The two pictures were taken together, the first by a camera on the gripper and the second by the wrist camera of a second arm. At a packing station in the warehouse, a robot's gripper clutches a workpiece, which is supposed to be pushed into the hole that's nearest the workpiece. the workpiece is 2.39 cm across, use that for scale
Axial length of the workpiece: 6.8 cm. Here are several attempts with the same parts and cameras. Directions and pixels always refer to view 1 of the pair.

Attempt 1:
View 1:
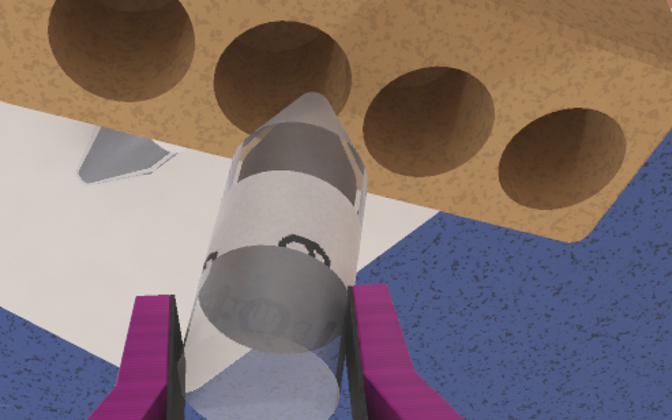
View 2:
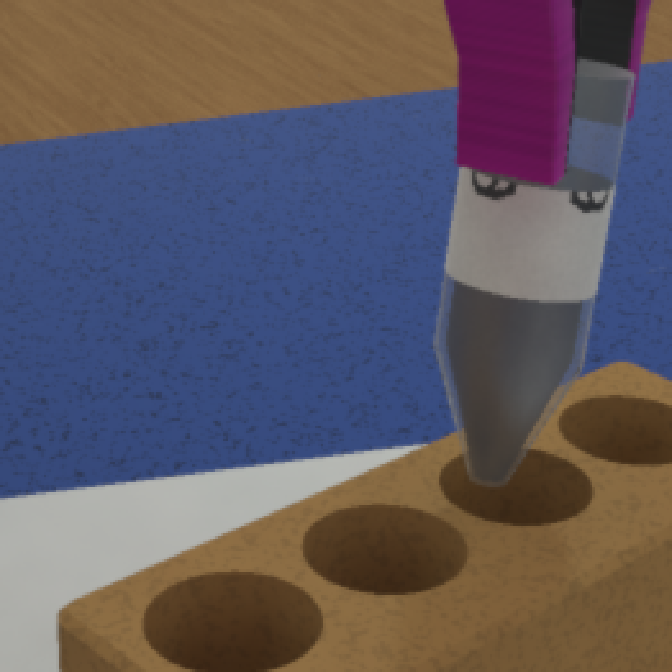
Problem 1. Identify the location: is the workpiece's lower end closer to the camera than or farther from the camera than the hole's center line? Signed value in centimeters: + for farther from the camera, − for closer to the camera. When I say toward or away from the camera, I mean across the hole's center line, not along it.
0.34

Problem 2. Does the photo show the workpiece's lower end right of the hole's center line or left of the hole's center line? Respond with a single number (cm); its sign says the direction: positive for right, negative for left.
0.53

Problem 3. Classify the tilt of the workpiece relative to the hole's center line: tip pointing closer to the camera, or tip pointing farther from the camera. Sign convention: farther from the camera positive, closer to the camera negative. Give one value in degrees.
1

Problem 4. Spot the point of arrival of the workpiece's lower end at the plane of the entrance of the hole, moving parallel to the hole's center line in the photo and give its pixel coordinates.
[312, 96]

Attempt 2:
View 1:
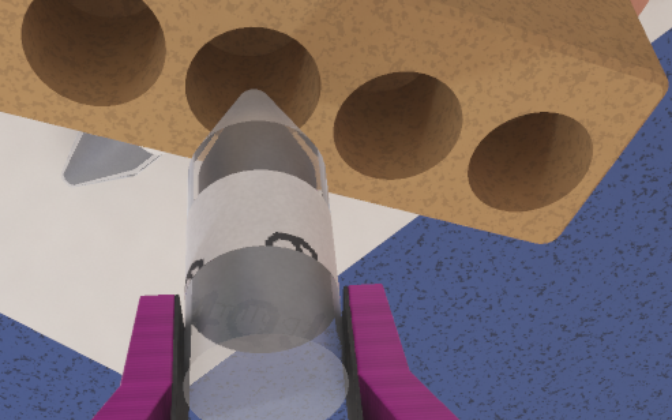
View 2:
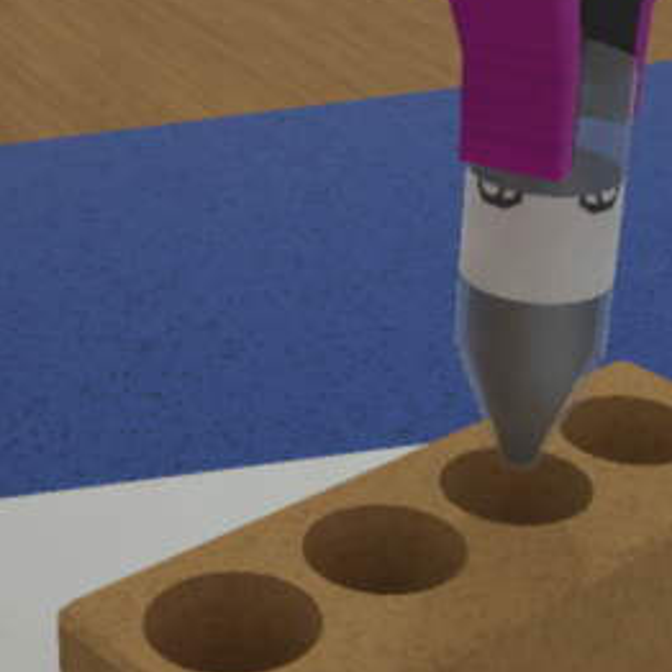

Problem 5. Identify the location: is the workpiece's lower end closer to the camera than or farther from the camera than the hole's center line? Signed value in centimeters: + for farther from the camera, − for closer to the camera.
0.00

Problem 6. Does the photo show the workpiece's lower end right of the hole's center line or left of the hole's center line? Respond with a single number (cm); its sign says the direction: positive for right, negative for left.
0.00

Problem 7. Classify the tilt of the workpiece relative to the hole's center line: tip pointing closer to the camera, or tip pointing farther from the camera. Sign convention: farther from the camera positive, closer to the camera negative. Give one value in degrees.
0

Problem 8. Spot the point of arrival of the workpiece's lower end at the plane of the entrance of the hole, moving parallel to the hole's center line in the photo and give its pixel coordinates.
[253, 89]

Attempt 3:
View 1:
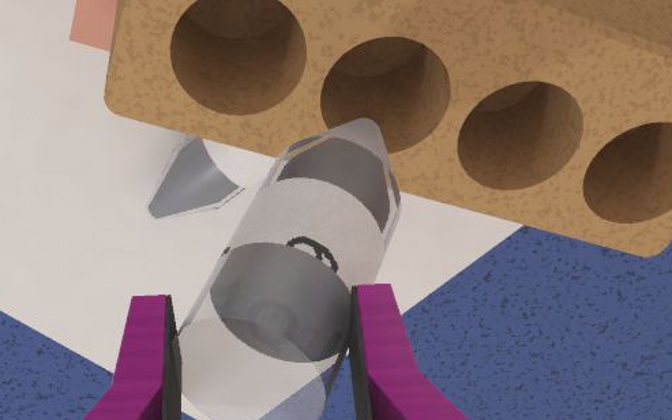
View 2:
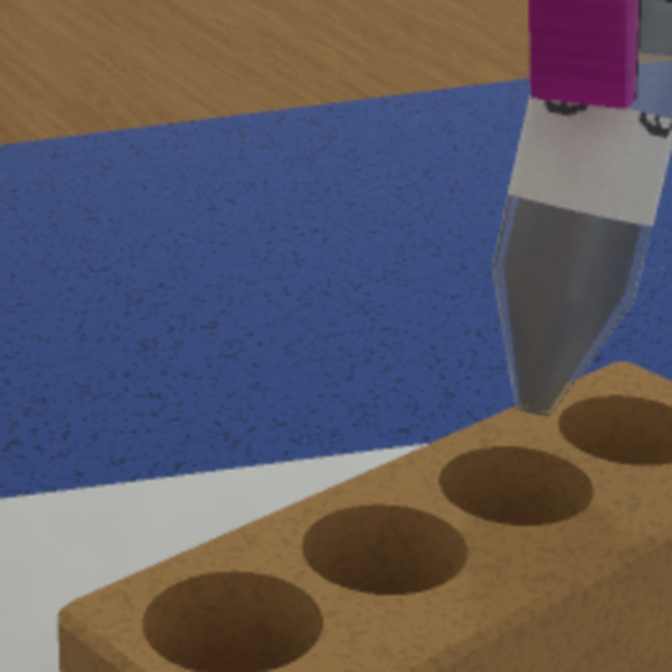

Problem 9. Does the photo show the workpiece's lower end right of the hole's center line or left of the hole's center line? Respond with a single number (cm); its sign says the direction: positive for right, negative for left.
-0.50

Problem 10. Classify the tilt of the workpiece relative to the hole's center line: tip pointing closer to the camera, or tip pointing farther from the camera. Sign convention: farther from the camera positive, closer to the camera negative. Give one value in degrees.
5

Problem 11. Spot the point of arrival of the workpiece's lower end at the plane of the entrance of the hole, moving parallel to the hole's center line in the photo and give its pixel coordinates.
[359, 99]

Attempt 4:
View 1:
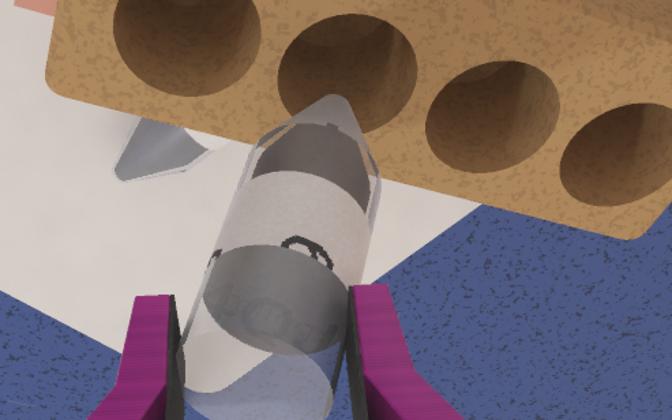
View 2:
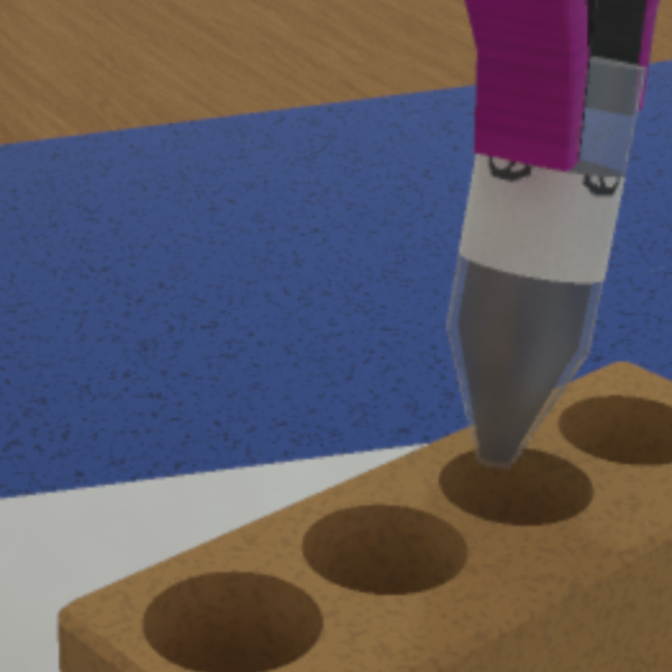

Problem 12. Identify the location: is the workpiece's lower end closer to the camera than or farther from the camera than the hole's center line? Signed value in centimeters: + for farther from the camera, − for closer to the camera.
0.47

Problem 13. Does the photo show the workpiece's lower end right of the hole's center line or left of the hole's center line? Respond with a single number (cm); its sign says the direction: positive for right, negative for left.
-0.30

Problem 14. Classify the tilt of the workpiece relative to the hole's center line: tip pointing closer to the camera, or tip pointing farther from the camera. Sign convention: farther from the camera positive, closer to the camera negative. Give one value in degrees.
3

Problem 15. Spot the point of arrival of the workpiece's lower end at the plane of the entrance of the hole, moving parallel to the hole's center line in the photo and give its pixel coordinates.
[334, 103]

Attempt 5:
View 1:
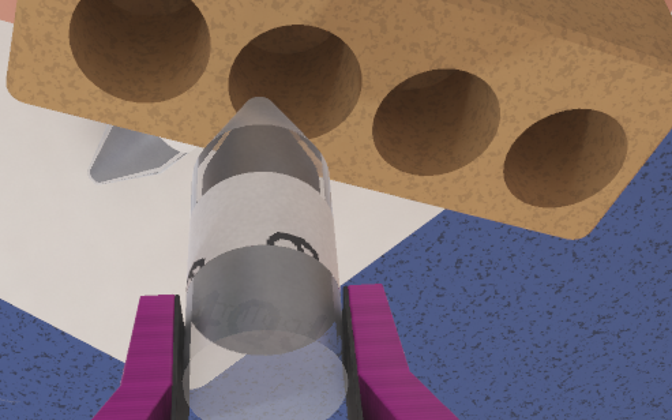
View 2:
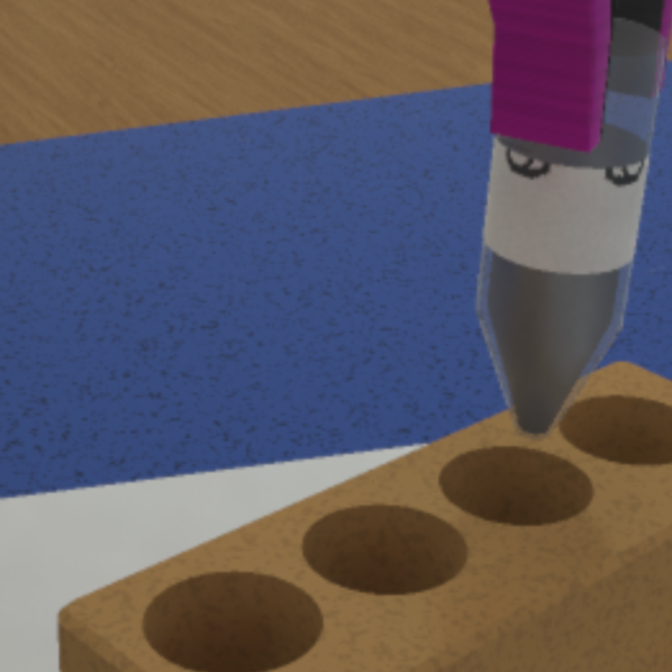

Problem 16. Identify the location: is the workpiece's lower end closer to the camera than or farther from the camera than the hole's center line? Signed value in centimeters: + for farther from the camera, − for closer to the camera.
0.02

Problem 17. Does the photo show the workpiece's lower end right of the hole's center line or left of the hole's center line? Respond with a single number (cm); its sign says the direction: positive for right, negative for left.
-0.71

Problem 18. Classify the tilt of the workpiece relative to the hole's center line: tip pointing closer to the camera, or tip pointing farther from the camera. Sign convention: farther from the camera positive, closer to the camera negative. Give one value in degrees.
2

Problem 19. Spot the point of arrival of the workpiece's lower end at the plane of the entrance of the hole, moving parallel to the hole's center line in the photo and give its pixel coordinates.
[258, 89]

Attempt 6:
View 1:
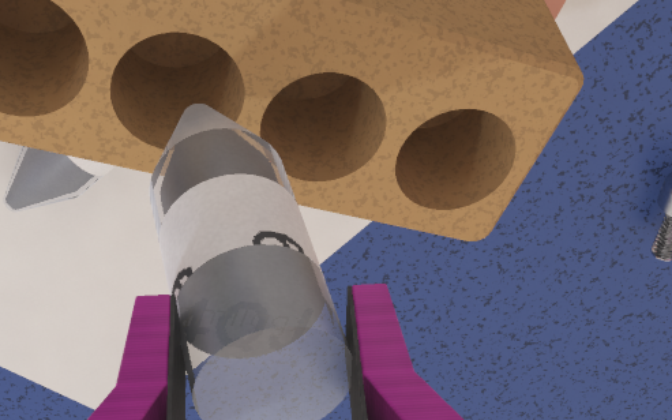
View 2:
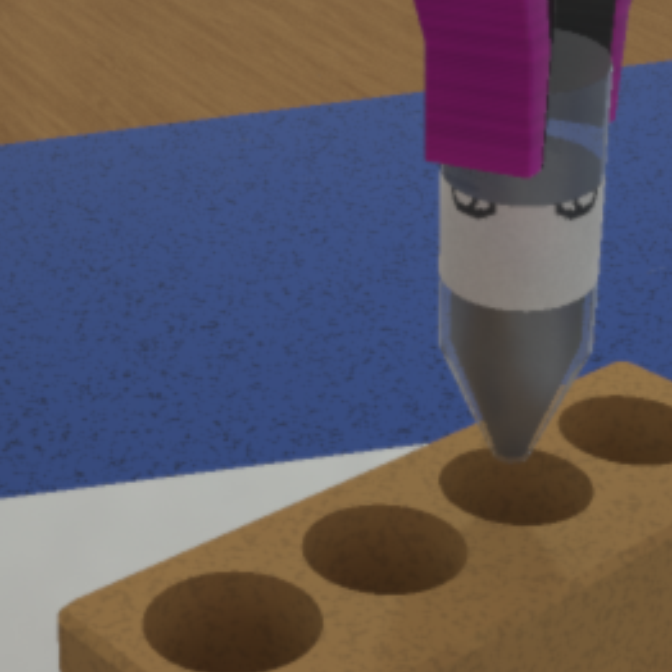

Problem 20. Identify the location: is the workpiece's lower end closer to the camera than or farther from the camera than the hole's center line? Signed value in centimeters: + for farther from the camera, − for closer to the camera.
0.00

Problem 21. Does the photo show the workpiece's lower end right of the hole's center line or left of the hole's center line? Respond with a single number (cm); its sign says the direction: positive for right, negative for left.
0.35

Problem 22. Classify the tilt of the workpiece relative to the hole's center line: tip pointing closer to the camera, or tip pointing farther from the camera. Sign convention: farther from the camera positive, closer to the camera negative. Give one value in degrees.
0

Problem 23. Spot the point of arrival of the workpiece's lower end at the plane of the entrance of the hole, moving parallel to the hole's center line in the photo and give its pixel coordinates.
[196, 94]
